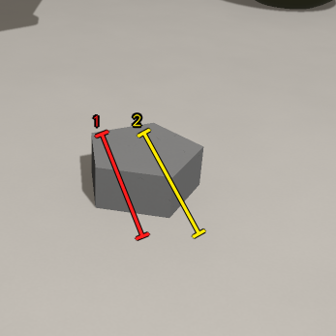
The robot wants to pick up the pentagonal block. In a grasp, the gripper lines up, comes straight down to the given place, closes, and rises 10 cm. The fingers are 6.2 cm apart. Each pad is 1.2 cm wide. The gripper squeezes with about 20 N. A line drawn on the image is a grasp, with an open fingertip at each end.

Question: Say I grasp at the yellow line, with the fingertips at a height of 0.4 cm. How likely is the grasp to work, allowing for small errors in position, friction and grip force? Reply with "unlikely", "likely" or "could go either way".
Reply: likely
